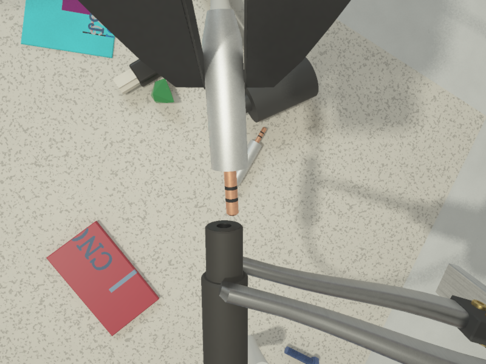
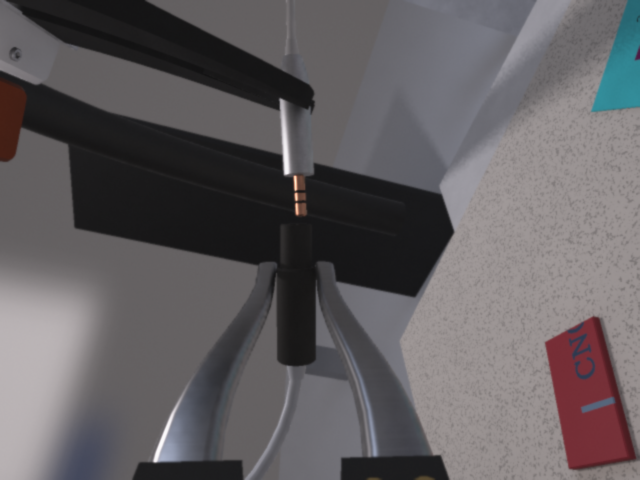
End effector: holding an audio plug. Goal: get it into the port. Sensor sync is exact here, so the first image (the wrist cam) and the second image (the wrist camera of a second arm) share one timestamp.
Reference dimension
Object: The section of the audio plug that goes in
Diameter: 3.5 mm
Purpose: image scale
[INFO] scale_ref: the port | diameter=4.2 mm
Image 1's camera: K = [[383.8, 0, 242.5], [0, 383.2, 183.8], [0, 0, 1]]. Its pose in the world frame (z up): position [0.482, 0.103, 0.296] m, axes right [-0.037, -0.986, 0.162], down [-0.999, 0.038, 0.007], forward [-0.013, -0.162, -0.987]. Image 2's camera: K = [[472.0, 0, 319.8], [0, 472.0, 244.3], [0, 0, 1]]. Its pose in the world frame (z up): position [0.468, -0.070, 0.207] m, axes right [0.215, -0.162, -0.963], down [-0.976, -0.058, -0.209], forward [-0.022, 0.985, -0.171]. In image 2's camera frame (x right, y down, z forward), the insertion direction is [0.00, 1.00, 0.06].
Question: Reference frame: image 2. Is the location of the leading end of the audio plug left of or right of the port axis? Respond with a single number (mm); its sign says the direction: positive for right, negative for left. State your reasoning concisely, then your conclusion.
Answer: Tip at (301, 216), port at (295, 224)
Gap along the axis ≈ 2.7 mm
Pushed straight in, it lands at (301, 224)
Its miss has a component of 5.6 px right
Scale that way ≈ 2.93 px/mm
Offset = 5.6 / 2.93 = 1.9 mm
So: 1.9
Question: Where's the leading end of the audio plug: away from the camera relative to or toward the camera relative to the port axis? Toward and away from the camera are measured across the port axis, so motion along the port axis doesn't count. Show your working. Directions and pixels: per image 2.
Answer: Image 2: tip at (301, 216), port at (295, 224)
Image 1: tip at (232, 214), port at (223, 225)
Let g be the gap along the axis, d the offset away from image 2's camera, and s the offset to the right in image 2
s ≈ 1.9 mm
In image 2 it looks 2.7 mm out along the axis: 1.0 g + 0.02 d = 2.7
In image 1 it looks 2.5 mm across the axis (right is positive): -1.0 d = 2.5
Solving: g = 2.8 mm, d = -2.5 mm
So: Toward
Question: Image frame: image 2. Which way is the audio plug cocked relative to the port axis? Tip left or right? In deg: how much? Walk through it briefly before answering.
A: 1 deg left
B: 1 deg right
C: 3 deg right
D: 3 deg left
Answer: Tip at (301, 216)
50 mm back along its center line: (293, 68)
If it were straight, that would be at (300, 65)
The difference has a component of 7.7 px left
At about 2.99 px/mm, that's 7.7 / 2.99 = 2.6 mm
Its rear end leans asin(2.6 / 50) = 3° that way, so its tip points right
So: C
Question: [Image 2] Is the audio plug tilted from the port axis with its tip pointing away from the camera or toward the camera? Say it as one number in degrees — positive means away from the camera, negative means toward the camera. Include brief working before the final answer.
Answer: If it were straight, the audio plug would be seen about 90° from end-on
It's seen about 93° from end-on
Its rear end leans 93 - 90 = 3° away from the camera, so its tip points toward the camera
So: -3
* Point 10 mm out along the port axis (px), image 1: (223, 191)
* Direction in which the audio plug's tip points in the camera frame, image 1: [0.05, 0.96, 0.28]
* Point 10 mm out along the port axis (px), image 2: (295, 194)
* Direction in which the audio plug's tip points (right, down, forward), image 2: [0.06, 1.00, 0.01]
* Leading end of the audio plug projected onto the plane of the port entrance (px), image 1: (232, 223)
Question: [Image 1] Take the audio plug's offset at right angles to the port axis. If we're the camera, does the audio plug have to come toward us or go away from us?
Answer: toward us
